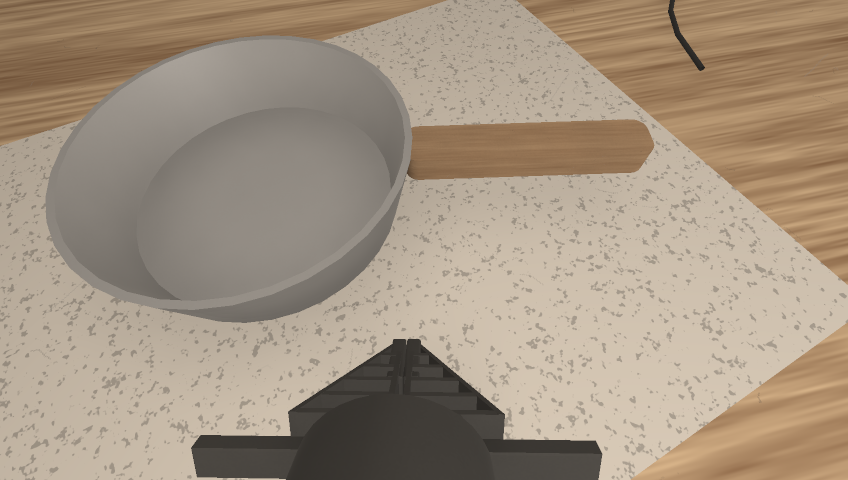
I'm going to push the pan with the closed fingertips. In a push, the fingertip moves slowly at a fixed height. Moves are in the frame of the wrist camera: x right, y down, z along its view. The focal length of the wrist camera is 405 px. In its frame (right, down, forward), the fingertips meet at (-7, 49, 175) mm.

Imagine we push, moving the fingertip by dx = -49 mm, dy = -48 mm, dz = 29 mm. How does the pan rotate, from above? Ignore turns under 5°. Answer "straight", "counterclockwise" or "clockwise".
straight

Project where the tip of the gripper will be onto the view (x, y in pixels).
(312, 241)
